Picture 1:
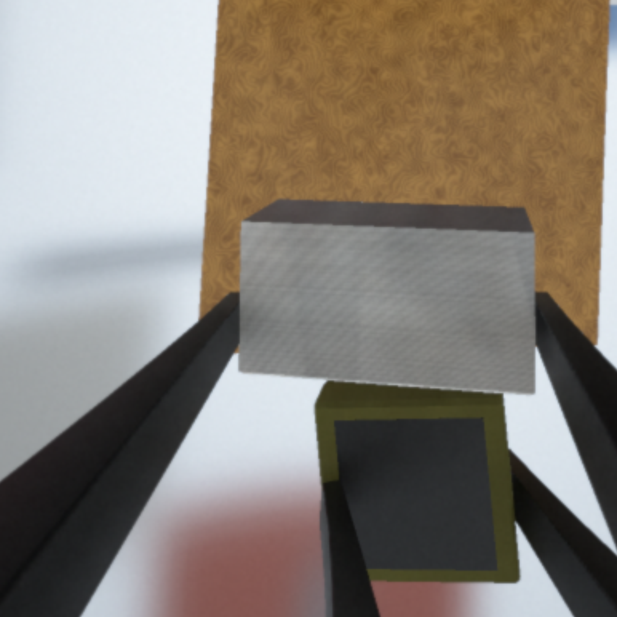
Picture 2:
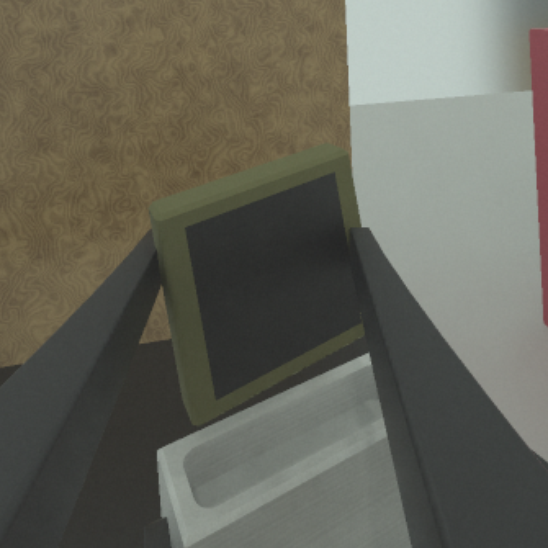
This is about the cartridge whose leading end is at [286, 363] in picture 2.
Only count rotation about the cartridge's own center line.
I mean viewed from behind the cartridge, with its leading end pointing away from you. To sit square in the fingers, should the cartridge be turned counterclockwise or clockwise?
clockwise

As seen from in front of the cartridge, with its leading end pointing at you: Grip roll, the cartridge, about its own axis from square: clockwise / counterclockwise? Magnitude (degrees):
26 deg clockwise

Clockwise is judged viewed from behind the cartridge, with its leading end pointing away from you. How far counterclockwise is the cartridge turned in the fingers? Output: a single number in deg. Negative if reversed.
26

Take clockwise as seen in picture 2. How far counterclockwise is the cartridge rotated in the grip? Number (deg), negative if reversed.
26
